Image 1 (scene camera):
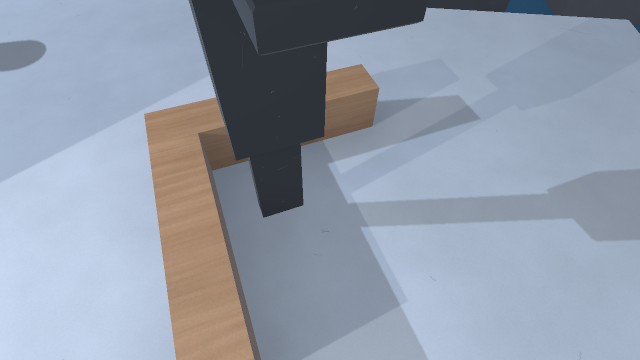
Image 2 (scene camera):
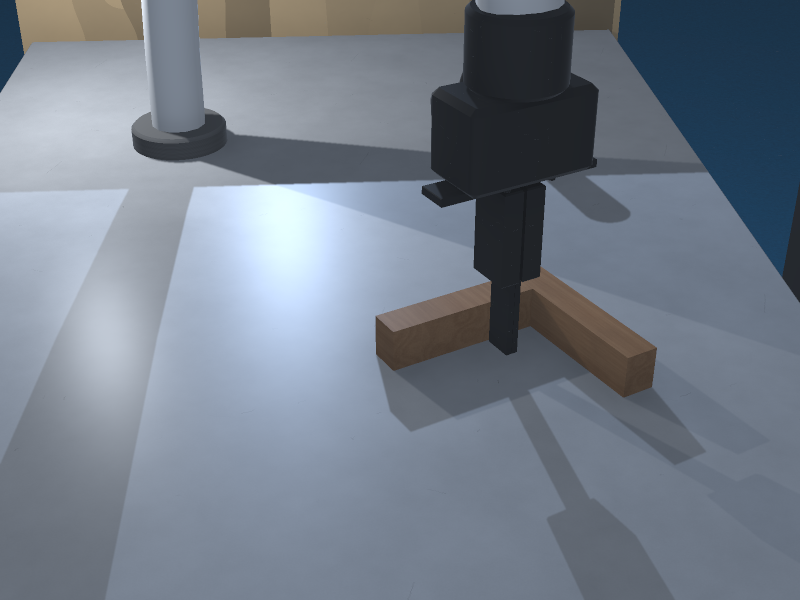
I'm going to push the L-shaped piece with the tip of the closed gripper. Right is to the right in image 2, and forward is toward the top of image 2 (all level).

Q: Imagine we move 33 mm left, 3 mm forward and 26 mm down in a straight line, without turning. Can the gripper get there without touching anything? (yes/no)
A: no
